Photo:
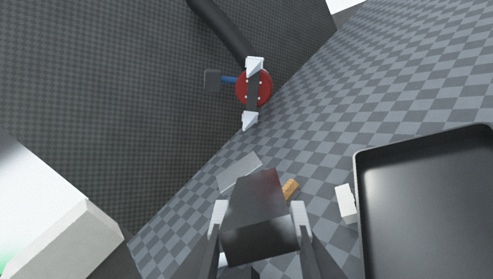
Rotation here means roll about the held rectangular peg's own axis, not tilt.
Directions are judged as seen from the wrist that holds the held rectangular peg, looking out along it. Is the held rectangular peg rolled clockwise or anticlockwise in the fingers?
Anticlockwise
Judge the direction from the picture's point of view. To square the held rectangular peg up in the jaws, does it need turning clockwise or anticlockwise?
Clockwise
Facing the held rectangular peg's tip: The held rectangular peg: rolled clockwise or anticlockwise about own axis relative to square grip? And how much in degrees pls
Clockwise, 16°
